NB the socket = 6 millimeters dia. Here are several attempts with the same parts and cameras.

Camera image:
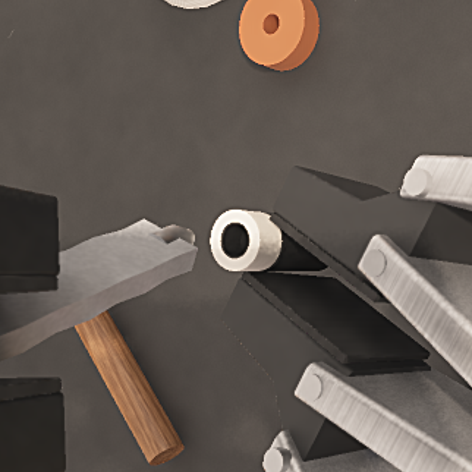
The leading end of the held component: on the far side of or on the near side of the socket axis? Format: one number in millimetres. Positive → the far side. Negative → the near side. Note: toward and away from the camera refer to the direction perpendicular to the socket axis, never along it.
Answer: 0.1
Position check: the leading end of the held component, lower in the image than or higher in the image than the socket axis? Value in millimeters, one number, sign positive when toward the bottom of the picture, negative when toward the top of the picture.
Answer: -0.2
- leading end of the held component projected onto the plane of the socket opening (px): [234, 239]

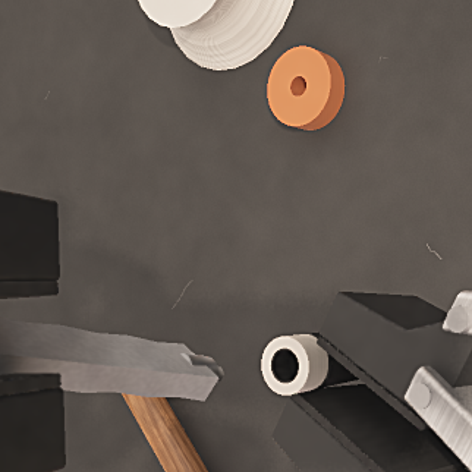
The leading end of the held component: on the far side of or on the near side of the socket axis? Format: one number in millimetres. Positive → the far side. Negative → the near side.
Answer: -1.6
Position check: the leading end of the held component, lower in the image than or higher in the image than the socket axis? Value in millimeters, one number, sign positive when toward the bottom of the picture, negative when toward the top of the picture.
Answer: -0.4
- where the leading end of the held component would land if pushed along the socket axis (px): [291, 362]
